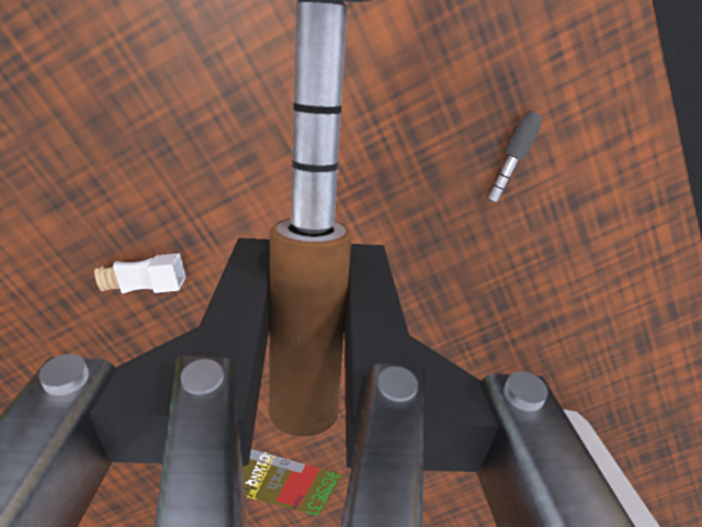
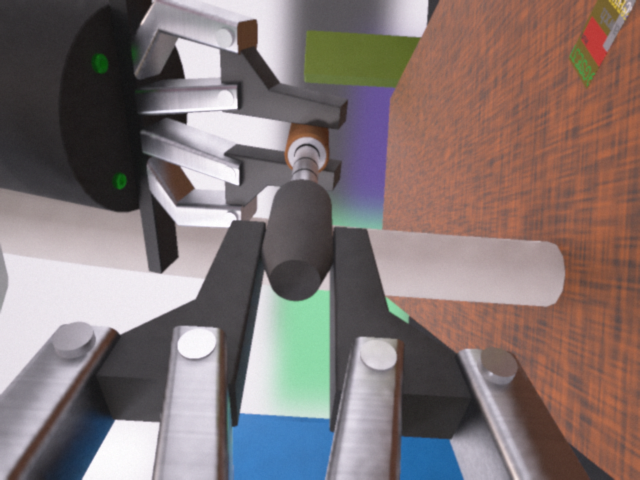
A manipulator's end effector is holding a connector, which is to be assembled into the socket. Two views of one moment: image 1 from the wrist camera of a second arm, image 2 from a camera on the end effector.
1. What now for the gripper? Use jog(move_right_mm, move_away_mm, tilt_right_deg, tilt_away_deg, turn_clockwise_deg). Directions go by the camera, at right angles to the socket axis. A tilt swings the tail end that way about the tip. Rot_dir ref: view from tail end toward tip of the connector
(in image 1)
jog(-0.2, 0.0, 0, 0, 0)
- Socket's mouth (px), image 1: (311, 229)
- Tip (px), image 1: (312, 228)
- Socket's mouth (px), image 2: (306, 155)
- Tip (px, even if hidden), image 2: (306, 156)
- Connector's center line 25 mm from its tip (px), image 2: (303, 196)
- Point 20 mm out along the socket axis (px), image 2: (304, 186)
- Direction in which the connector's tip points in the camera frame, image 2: [0.02, -0.51, 0.86]
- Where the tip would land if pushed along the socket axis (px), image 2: (306, 156)
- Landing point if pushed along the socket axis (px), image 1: (312, 229)
